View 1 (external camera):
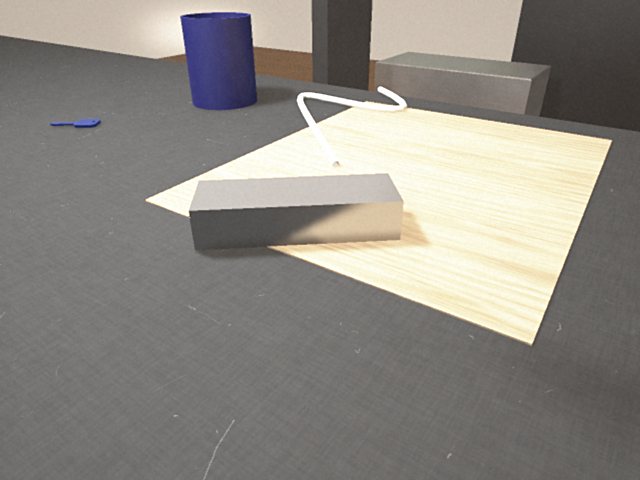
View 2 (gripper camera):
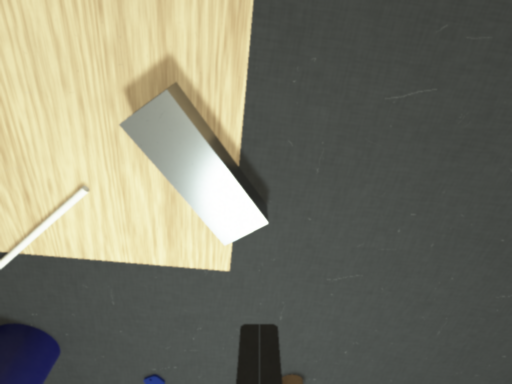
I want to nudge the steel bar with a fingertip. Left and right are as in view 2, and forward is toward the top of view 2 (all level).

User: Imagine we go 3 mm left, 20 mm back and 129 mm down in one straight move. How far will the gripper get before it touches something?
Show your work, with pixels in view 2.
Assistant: Path of the gripper's tip: [259, 328] to [254, 197]
Height above the table: 168 mm to 39 mm
Nothing is in the way.
Answer: All the way
